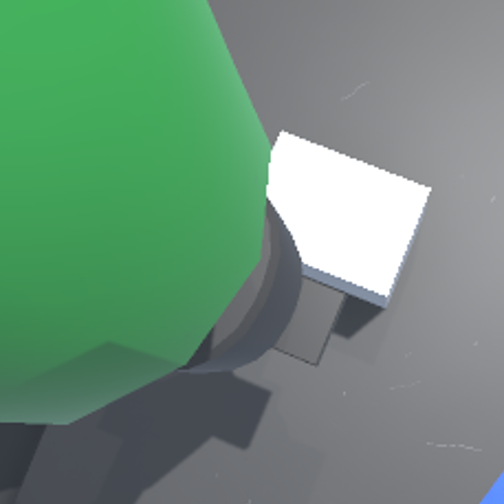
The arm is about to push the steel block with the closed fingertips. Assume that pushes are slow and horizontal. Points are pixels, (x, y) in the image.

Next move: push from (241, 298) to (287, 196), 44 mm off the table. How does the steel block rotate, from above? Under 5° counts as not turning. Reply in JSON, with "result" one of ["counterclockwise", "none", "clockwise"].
{"result": "clockwise"}
